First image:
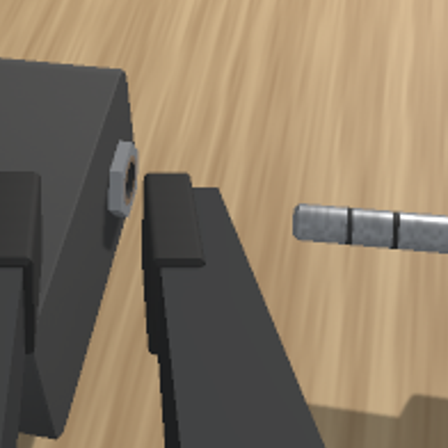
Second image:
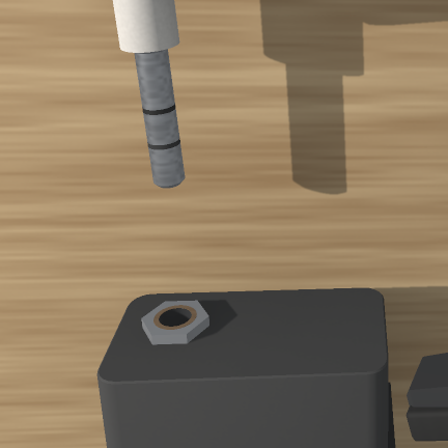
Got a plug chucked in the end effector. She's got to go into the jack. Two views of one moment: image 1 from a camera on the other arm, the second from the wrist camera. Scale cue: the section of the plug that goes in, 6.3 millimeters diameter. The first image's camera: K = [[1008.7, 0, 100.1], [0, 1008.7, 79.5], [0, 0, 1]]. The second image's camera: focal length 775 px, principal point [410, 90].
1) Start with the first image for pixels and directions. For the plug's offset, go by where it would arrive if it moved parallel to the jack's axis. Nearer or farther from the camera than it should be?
farther

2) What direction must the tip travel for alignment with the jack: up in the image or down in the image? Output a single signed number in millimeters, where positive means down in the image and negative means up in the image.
-3.6

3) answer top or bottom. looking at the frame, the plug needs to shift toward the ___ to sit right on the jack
top

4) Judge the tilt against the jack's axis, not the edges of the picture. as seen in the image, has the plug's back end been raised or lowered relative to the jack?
it's been raised.

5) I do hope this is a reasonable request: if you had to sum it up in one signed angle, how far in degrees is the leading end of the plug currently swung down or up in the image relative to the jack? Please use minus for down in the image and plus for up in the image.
-2°

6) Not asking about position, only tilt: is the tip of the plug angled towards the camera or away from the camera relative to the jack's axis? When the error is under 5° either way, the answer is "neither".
neither
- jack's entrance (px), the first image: [130, 180]
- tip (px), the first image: [292, 221]
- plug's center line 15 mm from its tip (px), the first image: [382, 229]
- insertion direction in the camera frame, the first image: [-0.96, -0.09, 0.24]
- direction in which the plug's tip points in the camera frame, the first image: [-0.97, -0.06, 0.22]
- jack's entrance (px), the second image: [175, 317]
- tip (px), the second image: [169, 183]
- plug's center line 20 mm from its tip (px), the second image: [157, 93]
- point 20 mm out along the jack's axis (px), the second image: [167, 233]
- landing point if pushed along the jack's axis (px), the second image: [180, 302]
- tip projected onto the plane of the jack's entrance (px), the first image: [132, 200]
